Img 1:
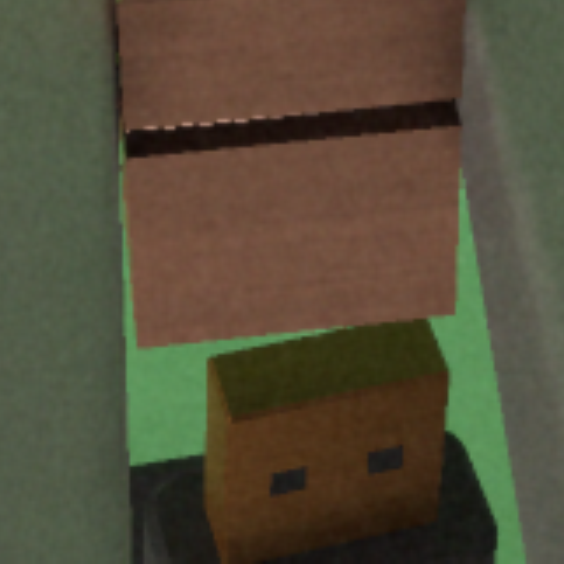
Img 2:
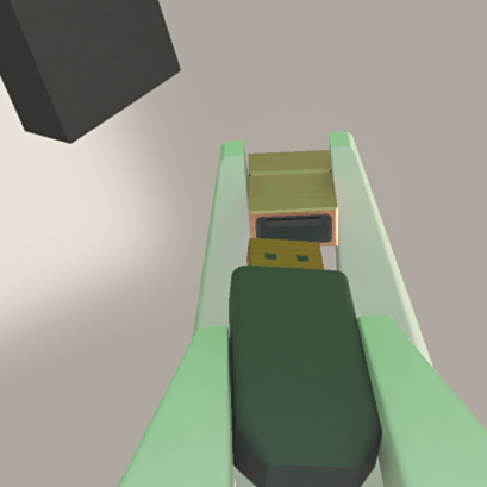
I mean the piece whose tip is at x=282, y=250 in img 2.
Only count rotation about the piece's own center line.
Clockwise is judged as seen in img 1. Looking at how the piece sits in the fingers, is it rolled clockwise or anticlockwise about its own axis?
Anticlockwise
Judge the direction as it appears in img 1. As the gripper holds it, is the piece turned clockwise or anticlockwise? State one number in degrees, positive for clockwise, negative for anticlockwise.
-9
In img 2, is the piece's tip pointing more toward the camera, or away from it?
Away
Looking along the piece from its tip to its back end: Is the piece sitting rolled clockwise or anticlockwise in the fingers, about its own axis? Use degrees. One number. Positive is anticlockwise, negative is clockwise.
9
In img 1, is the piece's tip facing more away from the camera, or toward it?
Toward
